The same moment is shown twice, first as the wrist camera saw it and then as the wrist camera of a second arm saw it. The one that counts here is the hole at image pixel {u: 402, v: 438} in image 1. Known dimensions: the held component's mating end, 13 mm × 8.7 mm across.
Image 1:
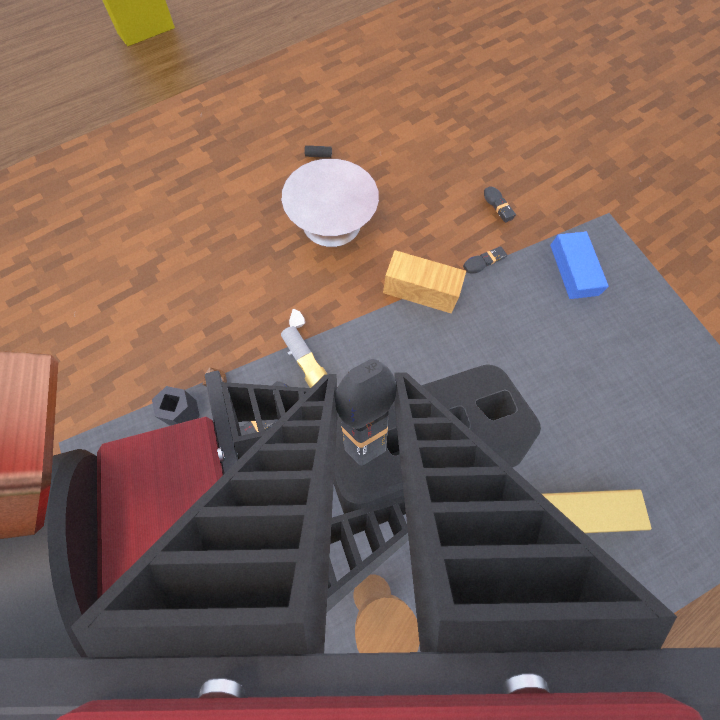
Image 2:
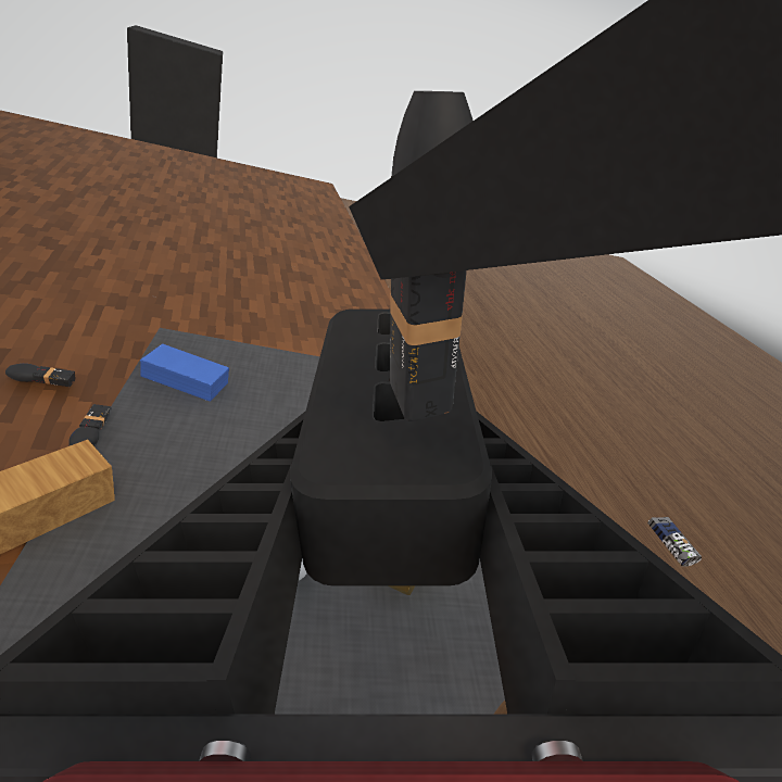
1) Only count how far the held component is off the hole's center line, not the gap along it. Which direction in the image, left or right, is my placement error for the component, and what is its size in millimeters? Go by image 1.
Left, 11.8 mm
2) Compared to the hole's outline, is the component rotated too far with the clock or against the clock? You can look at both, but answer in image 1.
against
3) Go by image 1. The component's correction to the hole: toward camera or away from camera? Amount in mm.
Away from camera, 9.5 mm.
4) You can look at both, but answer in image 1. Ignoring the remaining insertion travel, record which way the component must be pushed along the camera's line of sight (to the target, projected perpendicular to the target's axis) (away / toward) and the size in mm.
Away, 9.5 mm
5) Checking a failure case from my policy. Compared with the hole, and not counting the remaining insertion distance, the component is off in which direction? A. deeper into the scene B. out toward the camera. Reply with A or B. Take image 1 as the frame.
B
